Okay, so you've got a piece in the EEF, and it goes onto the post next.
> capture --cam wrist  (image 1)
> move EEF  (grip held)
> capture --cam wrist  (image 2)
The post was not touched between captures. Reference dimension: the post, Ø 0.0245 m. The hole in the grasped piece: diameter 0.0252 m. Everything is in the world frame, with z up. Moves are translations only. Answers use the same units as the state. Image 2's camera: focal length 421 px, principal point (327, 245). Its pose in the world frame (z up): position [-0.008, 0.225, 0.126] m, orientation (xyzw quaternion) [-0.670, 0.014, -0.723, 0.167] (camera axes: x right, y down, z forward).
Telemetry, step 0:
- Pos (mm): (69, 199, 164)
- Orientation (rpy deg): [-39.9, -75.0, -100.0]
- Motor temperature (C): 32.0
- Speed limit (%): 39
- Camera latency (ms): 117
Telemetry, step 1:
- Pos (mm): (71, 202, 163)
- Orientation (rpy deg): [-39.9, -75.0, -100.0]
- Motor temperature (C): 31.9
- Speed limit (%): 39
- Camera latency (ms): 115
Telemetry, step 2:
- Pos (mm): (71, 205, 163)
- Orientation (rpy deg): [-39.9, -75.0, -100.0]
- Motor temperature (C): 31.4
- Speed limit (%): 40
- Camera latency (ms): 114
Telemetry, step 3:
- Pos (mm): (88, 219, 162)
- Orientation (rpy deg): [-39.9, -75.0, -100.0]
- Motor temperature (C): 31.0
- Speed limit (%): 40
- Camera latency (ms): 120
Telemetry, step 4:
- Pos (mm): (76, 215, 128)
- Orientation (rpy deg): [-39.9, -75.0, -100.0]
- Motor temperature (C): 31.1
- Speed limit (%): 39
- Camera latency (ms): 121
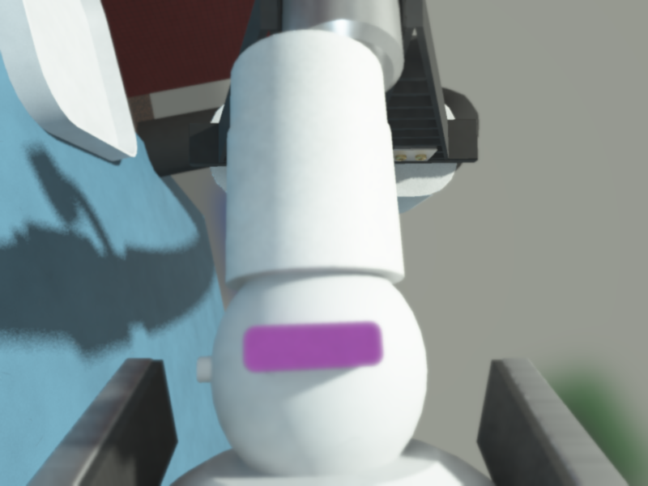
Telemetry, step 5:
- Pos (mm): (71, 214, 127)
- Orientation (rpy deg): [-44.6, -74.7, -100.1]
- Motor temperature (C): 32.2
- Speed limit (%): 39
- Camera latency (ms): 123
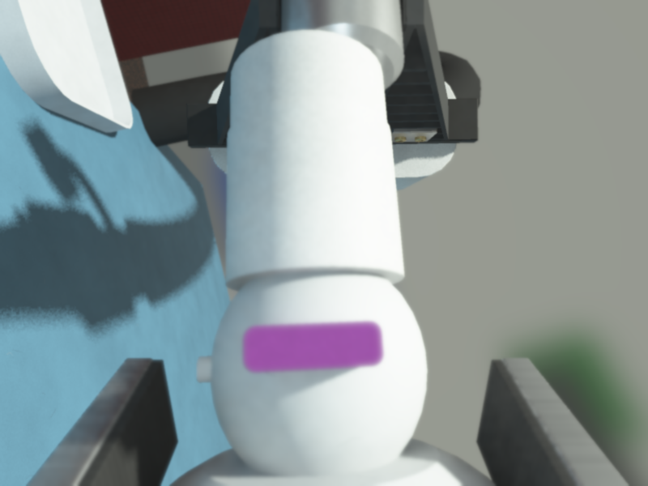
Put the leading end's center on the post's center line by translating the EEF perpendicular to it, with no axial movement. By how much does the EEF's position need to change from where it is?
(0, -2, 7)
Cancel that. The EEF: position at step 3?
(88, 219, 162)
